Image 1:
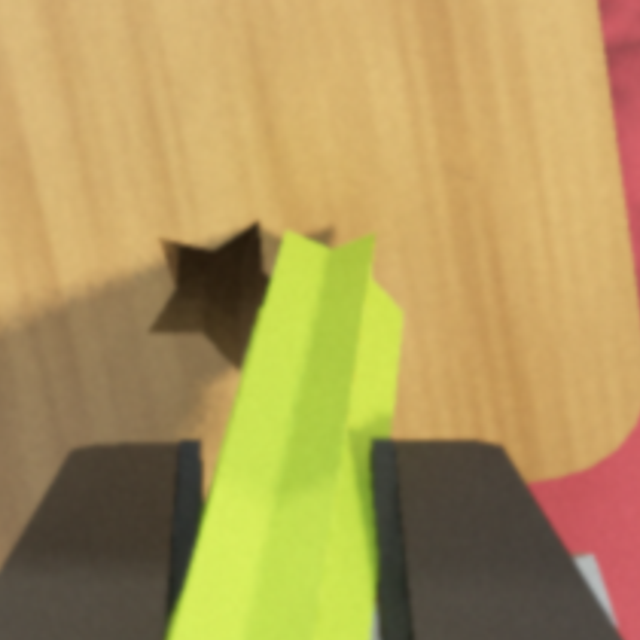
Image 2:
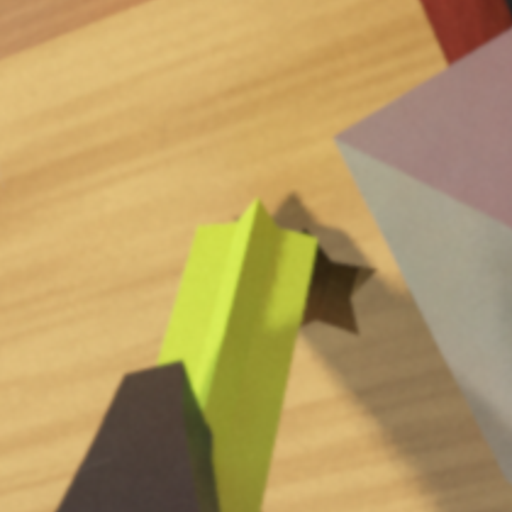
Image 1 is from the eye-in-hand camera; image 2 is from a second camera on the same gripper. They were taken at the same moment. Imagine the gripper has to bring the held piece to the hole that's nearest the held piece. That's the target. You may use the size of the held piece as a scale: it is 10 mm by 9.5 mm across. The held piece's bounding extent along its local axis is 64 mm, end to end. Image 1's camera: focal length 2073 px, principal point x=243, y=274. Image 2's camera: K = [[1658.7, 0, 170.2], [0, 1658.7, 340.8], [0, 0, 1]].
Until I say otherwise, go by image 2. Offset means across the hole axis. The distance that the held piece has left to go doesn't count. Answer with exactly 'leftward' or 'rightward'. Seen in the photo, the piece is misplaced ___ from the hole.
leftward
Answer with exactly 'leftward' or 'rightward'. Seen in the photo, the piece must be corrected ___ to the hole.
rightward
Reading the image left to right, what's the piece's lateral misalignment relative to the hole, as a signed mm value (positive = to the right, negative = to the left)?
-5.7 mm
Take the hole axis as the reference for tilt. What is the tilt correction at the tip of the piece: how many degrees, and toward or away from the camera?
5° away from the camera
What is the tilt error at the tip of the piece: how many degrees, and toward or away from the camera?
5° toward the camera
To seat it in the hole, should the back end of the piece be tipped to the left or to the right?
left
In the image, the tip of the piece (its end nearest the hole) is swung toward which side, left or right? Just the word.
left
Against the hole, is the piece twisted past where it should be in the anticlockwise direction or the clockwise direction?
clockwise
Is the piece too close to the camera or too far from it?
Too close
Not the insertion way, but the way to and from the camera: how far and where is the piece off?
5.7 mm too close to the camera
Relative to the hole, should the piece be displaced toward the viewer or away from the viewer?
Away from the viewer
